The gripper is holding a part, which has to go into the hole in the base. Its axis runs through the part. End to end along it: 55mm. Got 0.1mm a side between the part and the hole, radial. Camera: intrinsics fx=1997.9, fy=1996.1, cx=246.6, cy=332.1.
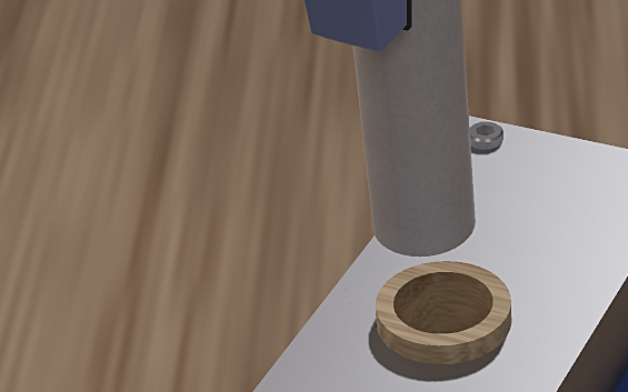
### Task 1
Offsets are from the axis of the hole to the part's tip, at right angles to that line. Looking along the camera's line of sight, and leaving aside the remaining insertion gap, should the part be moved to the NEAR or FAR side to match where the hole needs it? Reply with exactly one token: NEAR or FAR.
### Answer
FAR
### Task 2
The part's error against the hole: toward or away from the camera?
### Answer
Toward
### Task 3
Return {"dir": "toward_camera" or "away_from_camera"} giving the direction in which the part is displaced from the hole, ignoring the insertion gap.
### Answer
{"dir": "toward_camera"}
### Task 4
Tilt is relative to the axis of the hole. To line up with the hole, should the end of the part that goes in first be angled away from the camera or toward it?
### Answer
toward
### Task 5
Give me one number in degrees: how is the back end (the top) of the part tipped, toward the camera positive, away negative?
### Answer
+4°
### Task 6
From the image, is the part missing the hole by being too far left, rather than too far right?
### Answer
Yes
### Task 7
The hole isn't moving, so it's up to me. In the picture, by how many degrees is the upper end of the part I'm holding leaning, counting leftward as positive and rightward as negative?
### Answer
2°
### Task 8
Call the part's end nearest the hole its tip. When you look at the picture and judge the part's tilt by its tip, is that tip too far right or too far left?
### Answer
The tip is too far right.
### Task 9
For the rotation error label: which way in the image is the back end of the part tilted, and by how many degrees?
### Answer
Left, 2°
